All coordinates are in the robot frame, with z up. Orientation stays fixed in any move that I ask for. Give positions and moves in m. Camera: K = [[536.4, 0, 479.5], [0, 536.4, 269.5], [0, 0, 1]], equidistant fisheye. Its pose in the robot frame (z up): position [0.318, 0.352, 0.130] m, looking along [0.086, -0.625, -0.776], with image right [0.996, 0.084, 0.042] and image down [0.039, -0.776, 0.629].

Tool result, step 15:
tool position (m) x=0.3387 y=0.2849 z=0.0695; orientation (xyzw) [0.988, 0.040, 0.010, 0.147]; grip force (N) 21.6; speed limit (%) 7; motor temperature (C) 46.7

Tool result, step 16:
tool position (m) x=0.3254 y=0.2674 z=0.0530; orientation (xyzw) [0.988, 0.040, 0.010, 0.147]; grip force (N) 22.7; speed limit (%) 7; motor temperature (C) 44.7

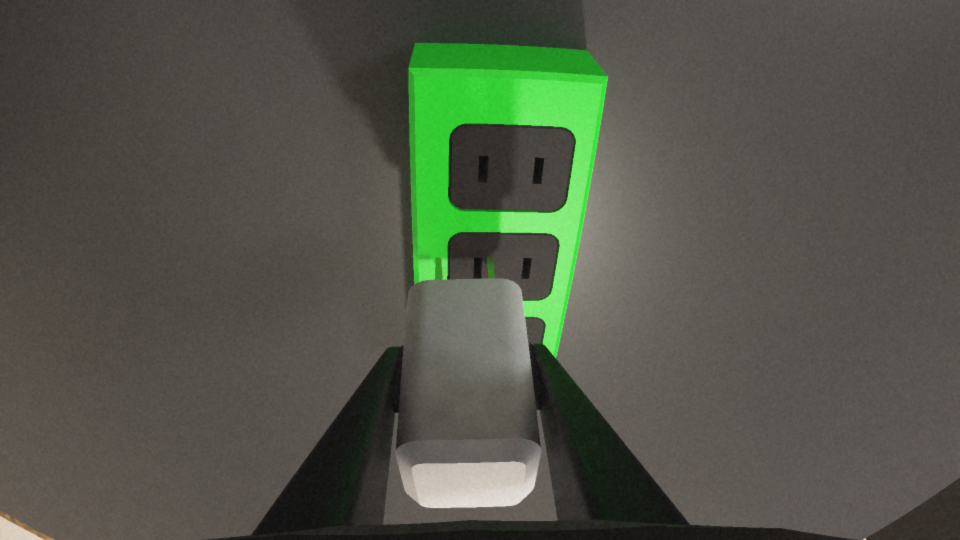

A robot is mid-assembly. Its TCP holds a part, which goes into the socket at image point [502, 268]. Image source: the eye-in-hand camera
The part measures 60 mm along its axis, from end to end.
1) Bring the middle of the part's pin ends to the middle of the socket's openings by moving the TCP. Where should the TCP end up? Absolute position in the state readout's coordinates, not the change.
x=0.3354 y=0.2651 z=0.0506

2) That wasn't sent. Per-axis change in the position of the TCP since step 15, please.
x=-0.0133 y=-0.0175 z=-0.0165

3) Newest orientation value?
[0.988, 0.040, 0.010, 0.147]

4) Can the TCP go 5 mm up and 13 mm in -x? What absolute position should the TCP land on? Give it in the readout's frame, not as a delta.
x=0.3124 y=0.2674 z=0.0580
